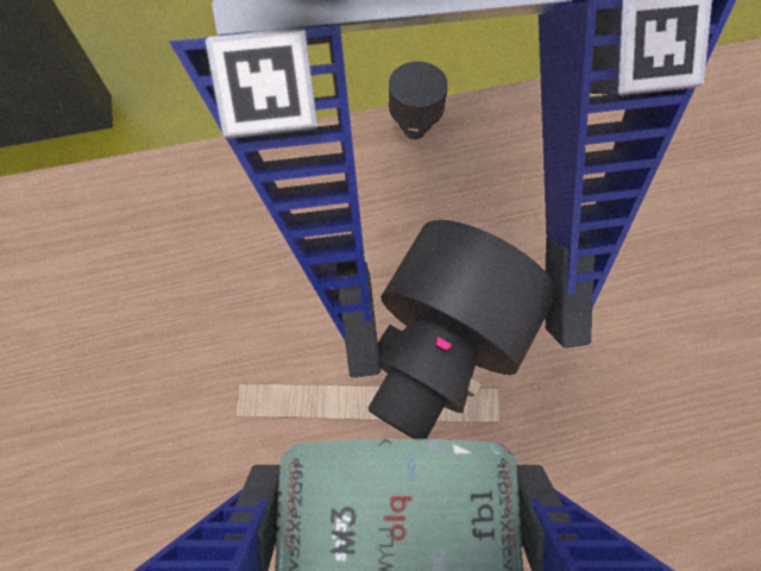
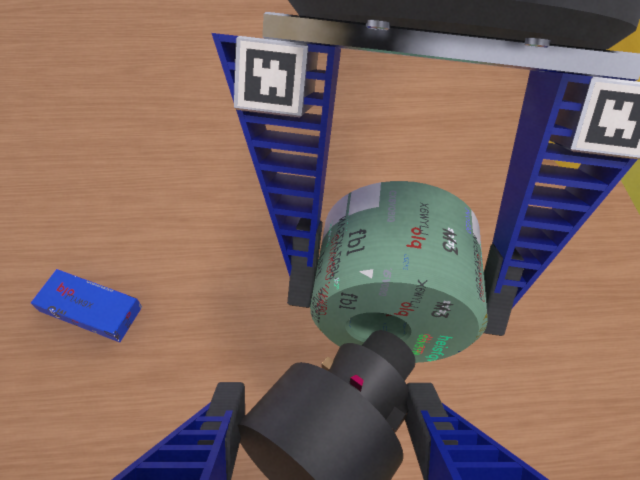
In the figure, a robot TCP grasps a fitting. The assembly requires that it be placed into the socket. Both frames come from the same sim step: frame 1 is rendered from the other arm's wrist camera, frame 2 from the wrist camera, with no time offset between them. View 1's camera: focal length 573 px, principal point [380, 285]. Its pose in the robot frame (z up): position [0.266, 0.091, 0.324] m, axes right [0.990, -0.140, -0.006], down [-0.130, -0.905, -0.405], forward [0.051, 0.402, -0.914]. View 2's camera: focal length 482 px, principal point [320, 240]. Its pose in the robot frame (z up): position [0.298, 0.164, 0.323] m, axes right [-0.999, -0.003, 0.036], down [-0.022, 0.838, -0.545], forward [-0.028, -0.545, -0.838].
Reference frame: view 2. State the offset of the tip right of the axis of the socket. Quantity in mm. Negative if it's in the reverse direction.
4.8

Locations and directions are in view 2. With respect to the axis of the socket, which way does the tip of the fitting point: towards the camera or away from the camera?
Away

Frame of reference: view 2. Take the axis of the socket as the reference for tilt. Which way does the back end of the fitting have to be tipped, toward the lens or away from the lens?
Away from the lens

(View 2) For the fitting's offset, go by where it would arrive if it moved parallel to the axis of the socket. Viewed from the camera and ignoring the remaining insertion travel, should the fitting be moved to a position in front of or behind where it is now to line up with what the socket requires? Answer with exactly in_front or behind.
in_front

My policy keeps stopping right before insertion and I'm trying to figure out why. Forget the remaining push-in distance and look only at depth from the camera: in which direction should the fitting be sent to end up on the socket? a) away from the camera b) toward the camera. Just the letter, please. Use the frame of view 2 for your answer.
b
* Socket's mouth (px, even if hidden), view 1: [417, 446]
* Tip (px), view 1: [394, 427]
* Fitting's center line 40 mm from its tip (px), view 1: [475, 283]
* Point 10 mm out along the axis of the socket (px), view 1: [417, 401]
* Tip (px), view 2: [393, 349]
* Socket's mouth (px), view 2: [378, 329]
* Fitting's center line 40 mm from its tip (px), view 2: [306, 461]
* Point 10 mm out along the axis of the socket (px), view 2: [375, 361]
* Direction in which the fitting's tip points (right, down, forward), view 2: [0.62, -0.57, 0.54]
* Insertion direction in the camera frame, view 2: [0.14, -0.77, 0.62]
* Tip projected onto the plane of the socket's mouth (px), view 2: [394, 335]
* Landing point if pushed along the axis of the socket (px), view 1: [395, 446]

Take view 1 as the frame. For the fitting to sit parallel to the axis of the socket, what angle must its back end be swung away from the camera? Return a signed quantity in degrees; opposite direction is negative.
1
